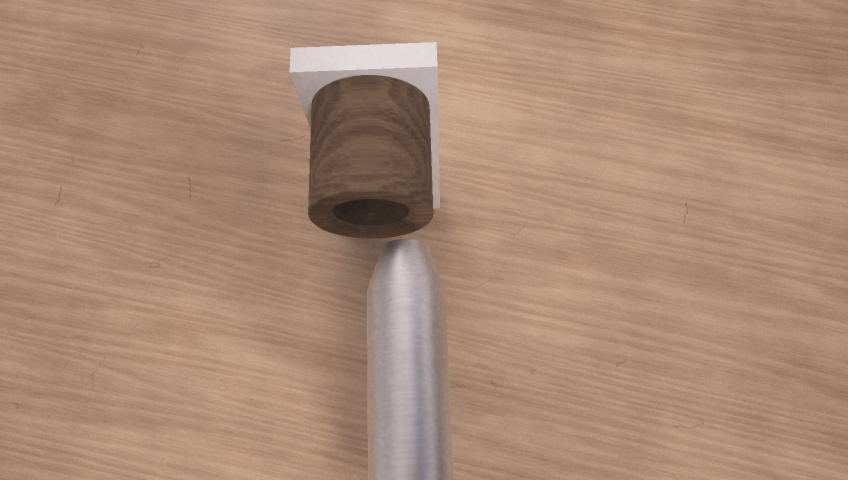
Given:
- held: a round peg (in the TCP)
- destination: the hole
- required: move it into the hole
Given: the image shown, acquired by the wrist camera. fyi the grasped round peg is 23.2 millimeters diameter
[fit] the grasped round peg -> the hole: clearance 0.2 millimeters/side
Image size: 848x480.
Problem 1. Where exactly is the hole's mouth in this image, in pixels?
(371, 217)
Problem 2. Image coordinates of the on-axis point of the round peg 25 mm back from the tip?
(407, 327)
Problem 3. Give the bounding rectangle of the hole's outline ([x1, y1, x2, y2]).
[332, 201, 409, 230]
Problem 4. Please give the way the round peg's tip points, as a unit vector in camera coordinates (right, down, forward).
[-0.03, -0.94, 0.33]
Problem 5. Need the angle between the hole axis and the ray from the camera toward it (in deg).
68
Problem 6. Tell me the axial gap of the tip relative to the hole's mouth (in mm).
9.8
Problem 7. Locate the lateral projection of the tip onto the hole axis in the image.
(371, 247)
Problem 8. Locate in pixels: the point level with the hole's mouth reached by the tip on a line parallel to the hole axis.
(404, 216)
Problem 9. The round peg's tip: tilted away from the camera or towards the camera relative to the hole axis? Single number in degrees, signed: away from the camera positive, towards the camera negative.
0
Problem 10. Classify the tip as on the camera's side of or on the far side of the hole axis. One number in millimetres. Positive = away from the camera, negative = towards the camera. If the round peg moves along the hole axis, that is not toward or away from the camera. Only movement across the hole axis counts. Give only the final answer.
+0.1
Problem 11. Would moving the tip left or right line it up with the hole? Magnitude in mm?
10.2 mm left
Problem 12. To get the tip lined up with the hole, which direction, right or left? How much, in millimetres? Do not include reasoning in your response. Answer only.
10.2 mm left
